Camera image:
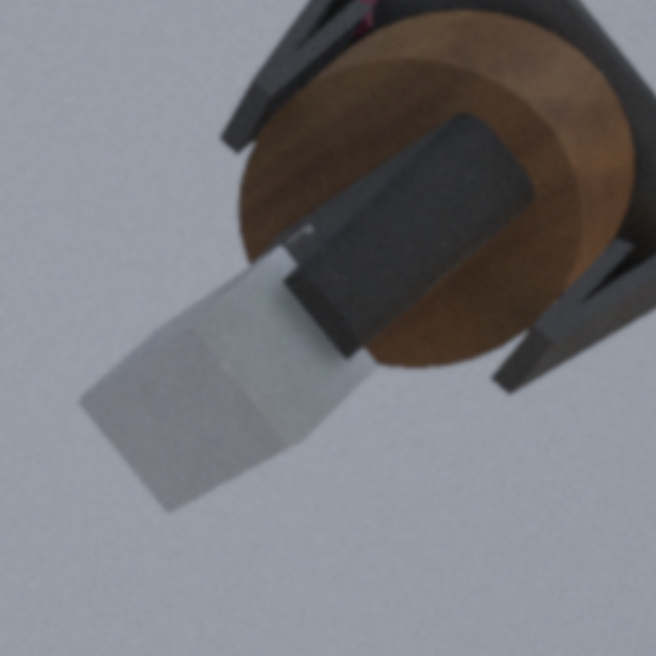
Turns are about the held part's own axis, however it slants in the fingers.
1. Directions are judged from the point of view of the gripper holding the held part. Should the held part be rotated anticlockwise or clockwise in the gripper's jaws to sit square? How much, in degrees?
15 degrees clockwise

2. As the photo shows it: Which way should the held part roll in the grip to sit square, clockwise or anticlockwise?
Anticlockwise

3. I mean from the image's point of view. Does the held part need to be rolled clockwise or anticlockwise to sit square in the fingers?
Anticlockwise
